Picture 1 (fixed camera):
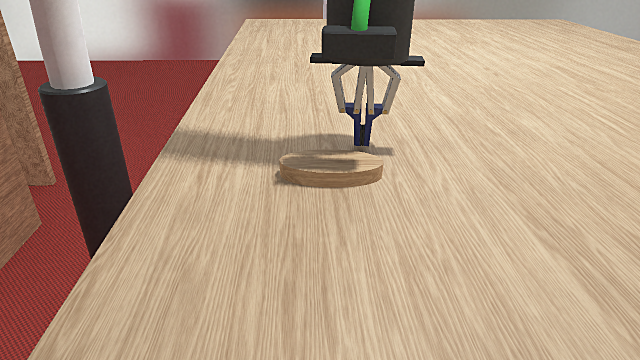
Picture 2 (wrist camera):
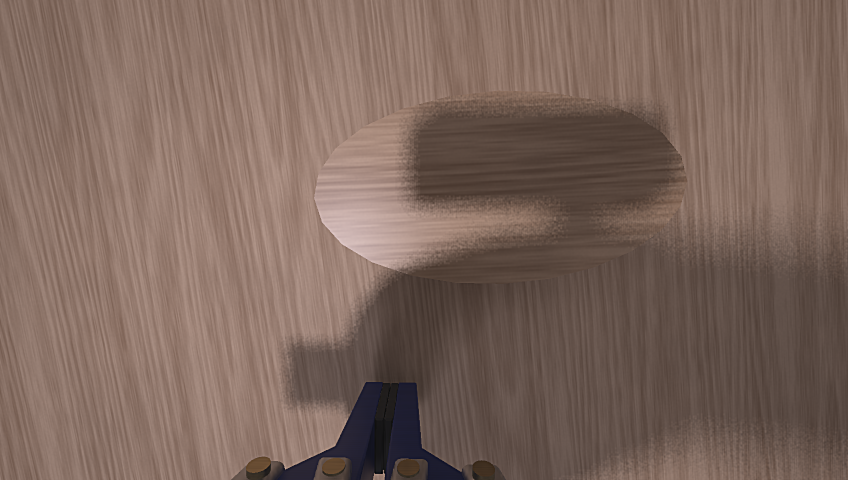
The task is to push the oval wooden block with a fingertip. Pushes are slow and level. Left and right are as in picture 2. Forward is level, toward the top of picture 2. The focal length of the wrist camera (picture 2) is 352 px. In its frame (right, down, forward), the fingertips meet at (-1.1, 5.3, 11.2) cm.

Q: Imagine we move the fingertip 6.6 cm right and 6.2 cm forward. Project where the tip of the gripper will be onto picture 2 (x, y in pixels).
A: (607, 212)

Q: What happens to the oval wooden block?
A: It slides, and turns counterclockwise by about 25° (seen from above).
